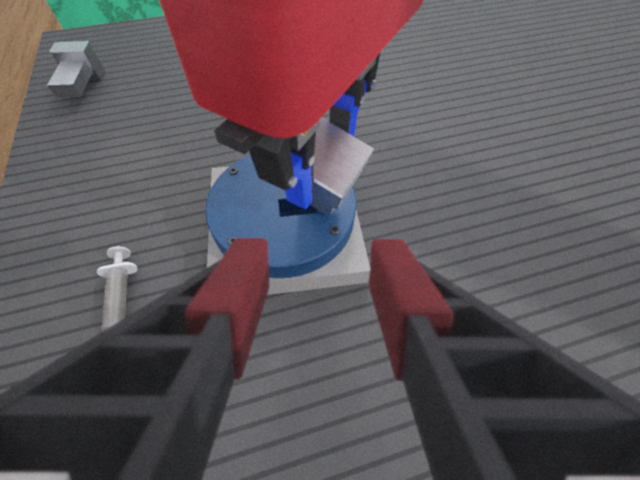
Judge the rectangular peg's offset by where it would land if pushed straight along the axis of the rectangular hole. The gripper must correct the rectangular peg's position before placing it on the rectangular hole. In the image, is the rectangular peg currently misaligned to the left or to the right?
To the right

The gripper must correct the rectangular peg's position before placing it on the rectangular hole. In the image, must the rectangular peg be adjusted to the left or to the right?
To the left

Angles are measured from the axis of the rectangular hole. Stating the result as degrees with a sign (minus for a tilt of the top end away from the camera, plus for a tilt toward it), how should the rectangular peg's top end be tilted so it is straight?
-16°

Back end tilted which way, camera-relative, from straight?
Toward the camera.

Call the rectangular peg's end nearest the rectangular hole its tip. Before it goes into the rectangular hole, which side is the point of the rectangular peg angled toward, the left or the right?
It's angled toward the left.

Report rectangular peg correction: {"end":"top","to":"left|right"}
{"end":"top","to":"left"}

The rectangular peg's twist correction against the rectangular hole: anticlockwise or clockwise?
The twist correction is anticlockwise.

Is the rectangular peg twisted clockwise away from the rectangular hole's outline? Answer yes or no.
Yes

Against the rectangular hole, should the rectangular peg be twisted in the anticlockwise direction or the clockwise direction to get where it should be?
anticlockwise
